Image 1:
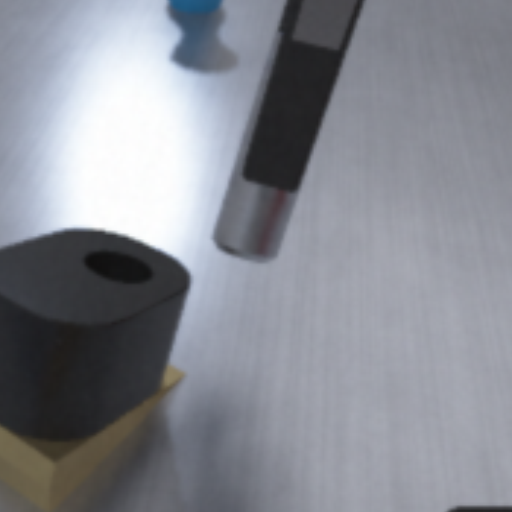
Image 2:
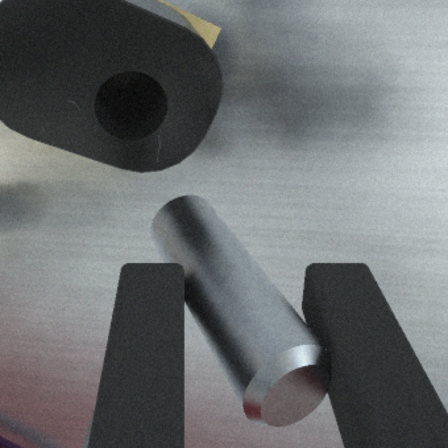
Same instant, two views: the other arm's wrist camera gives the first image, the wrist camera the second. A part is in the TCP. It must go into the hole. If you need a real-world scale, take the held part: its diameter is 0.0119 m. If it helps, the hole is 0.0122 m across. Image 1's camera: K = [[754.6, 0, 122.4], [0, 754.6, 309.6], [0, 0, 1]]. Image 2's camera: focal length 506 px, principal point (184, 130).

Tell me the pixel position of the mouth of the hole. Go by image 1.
(118, 266)
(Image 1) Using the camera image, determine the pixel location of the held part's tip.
(241, 254)
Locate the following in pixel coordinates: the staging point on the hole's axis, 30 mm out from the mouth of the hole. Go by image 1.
(160, 91)
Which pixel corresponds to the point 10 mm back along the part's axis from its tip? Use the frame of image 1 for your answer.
(259, 199)
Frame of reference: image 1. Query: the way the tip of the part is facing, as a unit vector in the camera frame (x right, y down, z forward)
[-0.27, 0.93, 0.26]
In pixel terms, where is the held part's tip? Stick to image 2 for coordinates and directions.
(180, 221)
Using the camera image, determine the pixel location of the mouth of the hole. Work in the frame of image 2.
(131, 106)
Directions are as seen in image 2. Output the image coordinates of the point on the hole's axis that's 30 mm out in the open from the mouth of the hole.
(144, 196)
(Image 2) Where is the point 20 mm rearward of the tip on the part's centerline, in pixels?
(230, 296)
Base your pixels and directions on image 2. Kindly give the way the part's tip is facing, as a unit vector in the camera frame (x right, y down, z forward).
[-0.36, -0.38, 0.85]
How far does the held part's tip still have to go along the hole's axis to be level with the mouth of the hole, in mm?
5.1 mm
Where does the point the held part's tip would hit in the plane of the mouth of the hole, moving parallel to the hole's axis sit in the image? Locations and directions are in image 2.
(176, 205)
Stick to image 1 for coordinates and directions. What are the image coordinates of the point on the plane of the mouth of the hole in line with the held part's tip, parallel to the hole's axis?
(233, 280)
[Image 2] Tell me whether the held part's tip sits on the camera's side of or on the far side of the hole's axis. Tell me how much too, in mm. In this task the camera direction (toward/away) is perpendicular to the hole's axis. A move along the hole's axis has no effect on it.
Far side, 20.7 mm
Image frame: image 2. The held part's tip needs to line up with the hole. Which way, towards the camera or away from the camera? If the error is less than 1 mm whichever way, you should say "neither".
Towards
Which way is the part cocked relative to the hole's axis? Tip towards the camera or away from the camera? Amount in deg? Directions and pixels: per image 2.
Towards, 3°
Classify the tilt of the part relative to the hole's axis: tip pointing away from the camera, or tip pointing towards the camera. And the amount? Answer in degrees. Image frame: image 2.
Towards, 3°
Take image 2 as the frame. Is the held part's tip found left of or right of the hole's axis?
Right
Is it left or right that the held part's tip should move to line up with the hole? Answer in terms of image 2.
Left
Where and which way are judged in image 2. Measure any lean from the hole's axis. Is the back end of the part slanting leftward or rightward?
It slants rightward.
